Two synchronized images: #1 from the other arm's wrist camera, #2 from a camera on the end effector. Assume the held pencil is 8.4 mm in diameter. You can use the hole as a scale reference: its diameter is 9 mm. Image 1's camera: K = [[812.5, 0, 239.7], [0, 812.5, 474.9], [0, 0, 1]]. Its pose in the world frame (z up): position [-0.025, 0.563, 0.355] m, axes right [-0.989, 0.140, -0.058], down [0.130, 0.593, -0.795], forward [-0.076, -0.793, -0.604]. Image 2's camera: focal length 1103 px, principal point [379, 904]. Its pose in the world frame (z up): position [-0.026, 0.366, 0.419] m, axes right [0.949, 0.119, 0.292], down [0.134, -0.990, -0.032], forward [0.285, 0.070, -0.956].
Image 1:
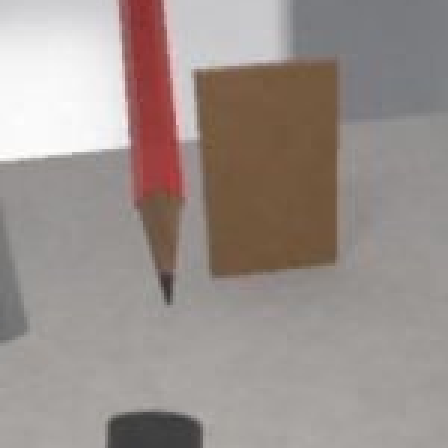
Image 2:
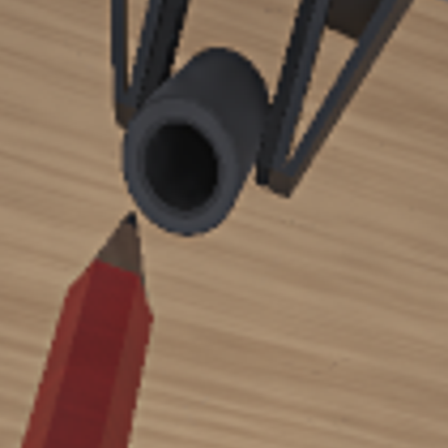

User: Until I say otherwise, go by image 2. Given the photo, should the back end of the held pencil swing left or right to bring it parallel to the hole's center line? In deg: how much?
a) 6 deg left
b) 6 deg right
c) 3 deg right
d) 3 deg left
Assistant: d
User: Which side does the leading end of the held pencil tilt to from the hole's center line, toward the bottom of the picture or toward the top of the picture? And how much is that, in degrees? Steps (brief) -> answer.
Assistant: Leading end at [132, 214]
30 mm back along its center line: [96, 364]
If it were straight, that would be at [66, 301]
The difference has a component of 66.0 px toward the bottom of the picture
At about 12.19 px/mm, that's 66.0 / 12.19 = 5.4 mm
Its back end leans asin(5.4 / 30) = 10° that way, so its leading end points toward the top of the picture
So: 10 deg up
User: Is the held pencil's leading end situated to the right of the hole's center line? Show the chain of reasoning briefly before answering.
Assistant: Leading end at [132, 214], hole at [180, 168]
Gap along the axis ≈ 19.8 mm
Pushed straight in, it lands at [164, 172]
Its miss has a component of 16.2 px left
Scale that way ≈ 8.25 px/mm
Offset = 16.2 / 8.25 = 2.0 mm
So: no
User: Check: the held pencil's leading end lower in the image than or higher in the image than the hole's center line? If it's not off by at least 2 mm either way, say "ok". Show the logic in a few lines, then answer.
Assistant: Leading end at [132, 214], hole at [180, 168]
Gap along the axis ≈ 19.8 mm
Pushed straight in, it lands at [164, 172]
Its miss has a component of 4.4 px toward the bottom of the picture
Scale that way ≈ 9.91 px/mm
Offset = 4.4 / 9.91 = 0.4 mm
So: ok
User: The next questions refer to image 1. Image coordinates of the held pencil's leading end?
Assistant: [169, 303]
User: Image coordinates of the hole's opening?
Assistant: [154, 423]
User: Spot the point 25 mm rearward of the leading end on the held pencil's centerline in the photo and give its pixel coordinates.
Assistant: [157, 176]
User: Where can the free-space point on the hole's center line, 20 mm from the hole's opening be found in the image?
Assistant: [157, 299]
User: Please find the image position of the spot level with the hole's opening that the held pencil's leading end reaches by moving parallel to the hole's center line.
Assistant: [166, 425]
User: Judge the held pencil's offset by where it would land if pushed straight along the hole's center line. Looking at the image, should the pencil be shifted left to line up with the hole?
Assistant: Yes
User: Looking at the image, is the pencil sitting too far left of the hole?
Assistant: No
